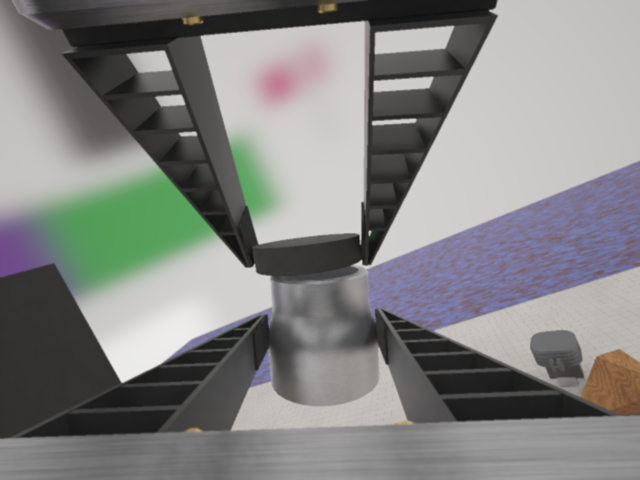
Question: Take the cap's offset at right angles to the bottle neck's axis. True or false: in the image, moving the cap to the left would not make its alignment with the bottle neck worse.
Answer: False

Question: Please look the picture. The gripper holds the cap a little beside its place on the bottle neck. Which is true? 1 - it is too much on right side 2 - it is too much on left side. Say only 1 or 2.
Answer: 2

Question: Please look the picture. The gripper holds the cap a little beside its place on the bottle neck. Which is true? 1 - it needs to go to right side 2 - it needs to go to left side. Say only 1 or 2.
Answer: 1

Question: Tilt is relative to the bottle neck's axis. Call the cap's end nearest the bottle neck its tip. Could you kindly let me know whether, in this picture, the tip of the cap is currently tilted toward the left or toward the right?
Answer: The tip is tilted toward the right.
